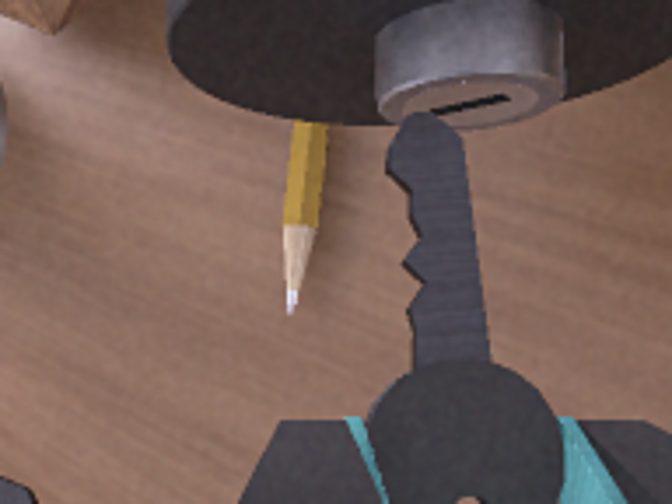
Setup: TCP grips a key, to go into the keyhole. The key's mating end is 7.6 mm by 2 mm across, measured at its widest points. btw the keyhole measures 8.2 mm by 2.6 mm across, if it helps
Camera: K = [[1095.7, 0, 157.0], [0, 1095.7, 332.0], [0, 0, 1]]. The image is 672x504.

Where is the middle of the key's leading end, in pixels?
(418, 115)

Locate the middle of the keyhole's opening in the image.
(469, 104)

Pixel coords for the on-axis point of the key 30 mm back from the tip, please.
(456, 419)

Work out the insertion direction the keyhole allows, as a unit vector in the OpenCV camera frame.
[0.00, -0.99, 0.13]

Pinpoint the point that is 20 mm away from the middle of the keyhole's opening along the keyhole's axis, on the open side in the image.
(476, 295)

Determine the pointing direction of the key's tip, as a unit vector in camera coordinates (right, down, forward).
[-0.09, -0.99, 0.12]

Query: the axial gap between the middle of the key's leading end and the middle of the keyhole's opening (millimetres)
2.8 mm

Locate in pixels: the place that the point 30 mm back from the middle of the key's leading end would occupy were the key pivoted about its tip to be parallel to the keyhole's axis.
(427, 420)

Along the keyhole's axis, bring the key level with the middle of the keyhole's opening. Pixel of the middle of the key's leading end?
(417, 87)

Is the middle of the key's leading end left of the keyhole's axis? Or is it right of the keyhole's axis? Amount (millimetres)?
Left, 5.0 mm

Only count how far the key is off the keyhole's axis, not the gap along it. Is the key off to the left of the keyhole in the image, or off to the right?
It's off to the left.

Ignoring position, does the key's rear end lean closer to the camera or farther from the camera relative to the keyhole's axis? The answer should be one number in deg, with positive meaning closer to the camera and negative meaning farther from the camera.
-2

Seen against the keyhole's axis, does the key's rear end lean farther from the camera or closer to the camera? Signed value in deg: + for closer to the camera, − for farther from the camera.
-2

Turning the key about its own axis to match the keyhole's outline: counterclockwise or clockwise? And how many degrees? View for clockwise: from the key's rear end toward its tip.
Counterclockwise, 39 deg

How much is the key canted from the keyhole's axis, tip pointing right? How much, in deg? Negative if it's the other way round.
-5

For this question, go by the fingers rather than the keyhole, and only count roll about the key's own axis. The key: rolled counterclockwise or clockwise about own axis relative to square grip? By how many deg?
0 deg

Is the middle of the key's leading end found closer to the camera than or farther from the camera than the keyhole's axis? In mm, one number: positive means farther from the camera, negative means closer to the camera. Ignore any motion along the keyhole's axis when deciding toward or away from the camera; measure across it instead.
-6.5

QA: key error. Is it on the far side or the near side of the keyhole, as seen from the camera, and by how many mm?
Near side, 6.5 mm
